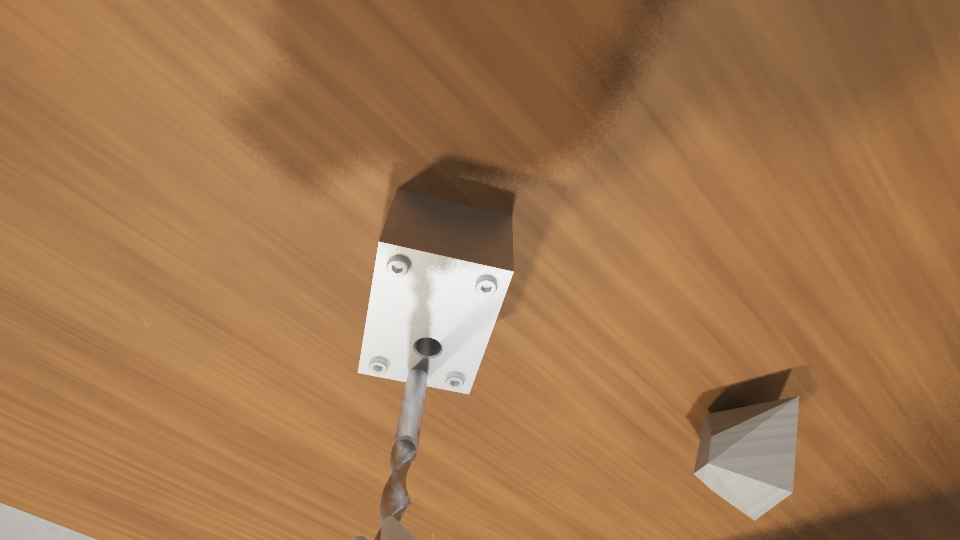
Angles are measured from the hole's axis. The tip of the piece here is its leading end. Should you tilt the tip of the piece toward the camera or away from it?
toward
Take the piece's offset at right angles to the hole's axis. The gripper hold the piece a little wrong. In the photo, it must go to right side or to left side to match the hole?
Right side
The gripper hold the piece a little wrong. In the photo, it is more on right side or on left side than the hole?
Left side
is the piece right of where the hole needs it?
no
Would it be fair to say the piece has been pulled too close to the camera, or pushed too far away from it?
pushed
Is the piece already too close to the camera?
No
